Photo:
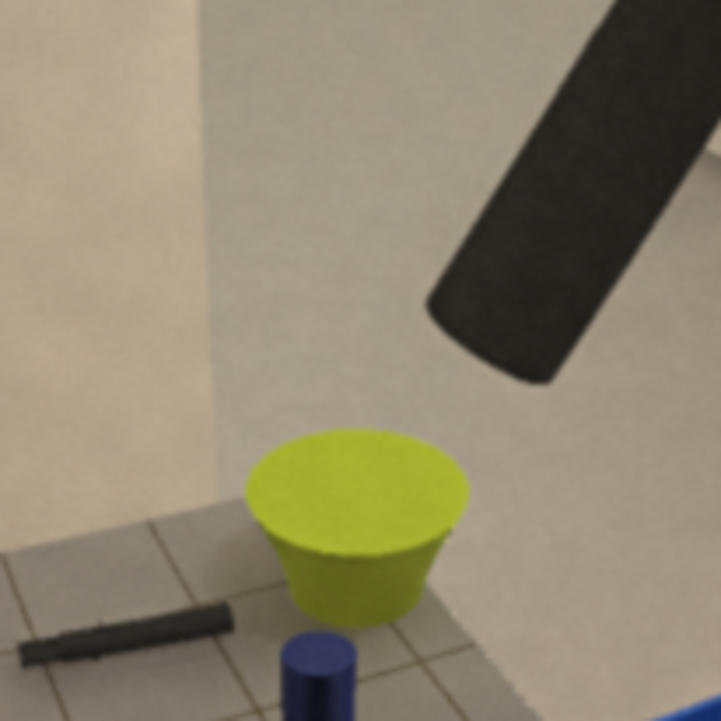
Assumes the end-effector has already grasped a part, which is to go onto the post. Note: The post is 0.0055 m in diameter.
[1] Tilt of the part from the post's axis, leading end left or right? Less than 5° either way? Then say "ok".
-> left
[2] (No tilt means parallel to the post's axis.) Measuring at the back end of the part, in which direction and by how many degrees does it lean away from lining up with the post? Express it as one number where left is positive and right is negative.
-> -29.2°
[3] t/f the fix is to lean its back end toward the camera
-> true
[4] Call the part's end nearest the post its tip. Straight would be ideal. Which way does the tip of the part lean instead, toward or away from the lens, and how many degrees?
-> Toward the lens, 5.1°
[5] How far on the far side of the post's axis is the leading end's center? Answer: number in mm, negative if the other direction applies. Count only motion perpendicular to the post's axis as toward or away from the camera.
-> 4.4
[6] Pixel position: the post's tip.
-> [318, 652]
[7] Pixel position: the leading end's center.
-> [486, 343]
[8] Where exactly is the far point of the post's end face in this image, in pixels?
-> [321, 631]
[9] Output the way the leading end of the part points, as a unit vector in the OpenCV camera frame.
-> [-0.51, 0.83, 0.22]
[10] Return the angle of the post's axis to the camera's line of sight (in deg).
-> 54.0°
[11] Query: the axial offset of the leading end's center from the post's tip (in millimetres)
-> 23.0 mm
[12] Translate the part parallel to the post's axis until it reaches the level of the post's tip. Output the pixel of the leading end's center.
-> [467, 625]
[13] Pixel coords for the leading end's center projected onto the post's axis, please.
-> [323, 363]
